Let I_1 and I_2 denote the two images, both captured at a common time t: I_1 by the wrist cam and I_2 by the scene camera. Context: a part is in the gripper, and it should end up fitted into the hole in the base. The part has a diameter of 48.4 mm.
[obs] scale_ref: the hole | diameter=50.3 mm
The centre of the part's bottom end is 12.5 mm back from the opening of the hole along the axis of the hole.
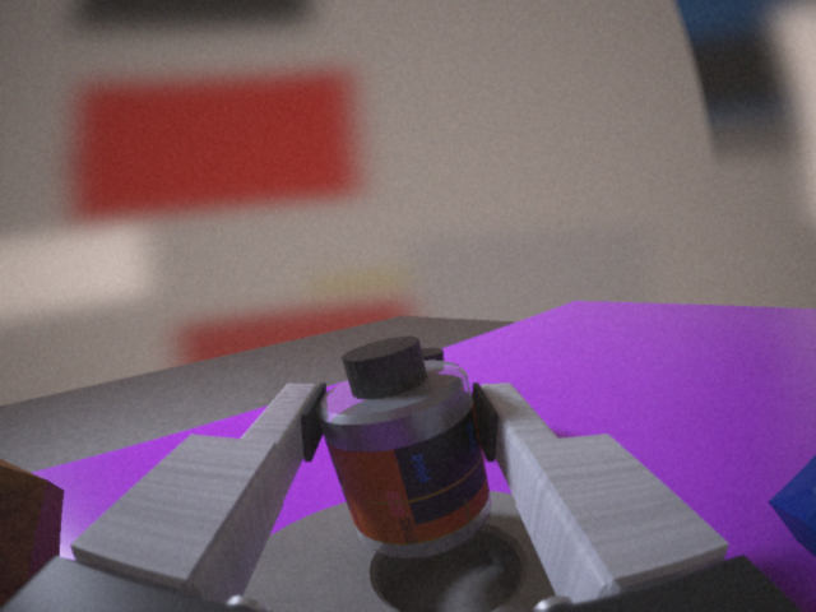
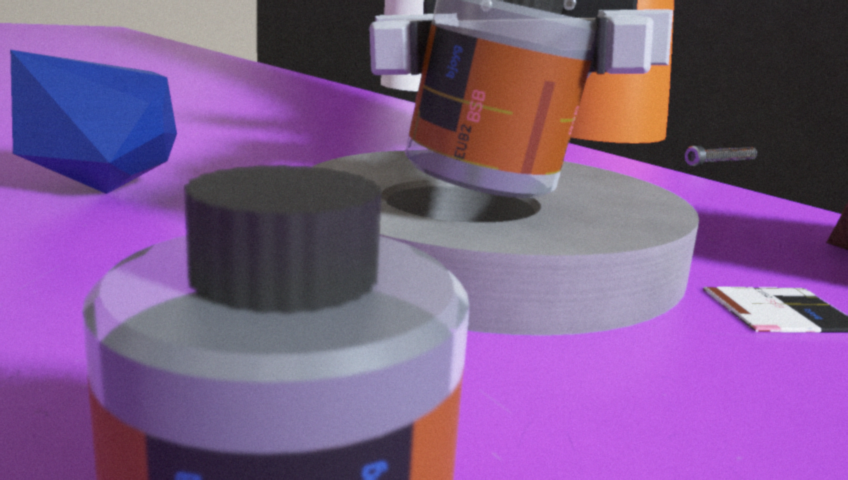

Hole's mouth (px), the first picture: (448,564)
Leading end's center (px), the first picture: (424,516)
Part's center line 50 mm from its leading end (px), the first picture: (390,389)
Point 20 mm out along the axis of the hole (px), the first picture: (447,520)
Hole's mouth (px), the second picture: (460,198)
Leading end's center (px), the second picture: (479,173)
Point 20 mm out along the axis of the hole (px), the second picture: (465,140)
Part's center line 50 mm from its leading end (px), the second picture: (518,11)
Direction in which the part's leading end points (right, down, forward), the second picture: [-0.21, 0.92, 0.32]
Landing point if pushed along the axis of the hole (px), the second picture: (475,211)
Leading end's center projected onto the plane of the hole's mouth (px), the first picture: (426,542)

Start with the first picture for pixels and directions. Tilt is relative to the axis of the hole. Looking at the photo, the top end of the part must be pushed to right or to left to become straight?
right

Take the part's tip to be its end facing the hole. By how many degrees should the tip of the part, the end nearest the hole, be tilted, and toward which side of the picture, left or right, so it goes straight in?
9° to the left

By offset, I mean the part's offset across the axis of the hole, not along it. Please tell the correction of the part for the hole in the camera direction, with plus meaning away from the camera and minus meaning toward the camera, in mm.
-13.6 mm
